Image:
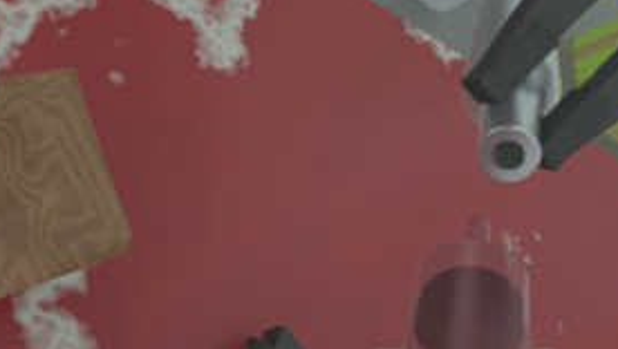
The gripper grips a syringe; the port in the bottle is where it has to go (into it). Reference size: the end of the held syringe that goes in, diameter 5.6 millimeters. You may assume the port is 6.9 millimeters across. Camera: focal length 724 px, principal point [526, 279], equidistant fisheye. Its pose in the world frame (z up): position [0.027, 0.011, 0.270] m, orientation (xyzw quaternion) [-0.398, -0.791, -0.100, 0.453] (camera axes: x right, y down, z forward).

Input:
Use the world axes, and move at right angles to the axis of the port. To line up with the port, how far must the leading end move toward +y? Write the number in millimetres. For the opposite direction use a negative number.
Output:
-6.5
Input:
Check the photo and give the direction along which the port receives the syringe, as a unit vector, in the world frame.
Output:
[-0.95, 0.00, -0.32]
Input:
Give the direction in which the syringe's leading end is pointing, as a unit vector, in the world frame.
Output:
[-0.95, 0.00, -0.32]
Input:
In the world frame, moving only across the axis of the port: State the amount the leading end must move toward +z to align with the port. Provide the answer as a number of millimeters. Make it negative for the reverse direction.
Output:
10.6
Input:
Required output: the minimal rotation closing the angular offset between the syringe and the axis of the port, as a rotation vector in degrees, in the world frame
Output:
[0, 0, 0]
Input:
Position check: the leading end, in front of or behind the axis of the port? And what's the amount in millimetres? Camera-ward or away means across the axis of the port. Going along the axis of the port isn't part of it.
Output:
behind, 12.0 mm
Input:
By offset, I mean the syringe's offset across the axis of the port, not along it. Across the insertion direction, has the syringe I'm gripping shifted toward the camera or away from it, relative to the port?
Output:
It has shifted away from the camera.
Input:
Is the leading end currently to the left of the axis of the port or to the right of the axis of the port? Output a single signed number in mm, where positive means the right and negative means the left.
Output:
-4.9
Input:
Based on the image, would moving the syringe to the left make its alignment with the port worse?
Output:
Yes
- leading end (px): [479, 222]
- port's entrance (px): [508, 155]
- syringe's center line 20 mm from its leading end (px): [473, 284]
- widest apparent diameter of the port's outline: 34 px
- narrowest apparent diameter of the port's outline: 30 px
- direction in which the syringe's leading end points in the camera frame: [0.00, -0.62, 0.79]
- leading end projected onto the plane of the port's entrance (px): [480, 204]
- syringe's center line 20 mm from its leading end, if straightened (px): [473, 284]
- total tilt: 0°
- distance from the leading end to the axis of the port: 13.0 mm
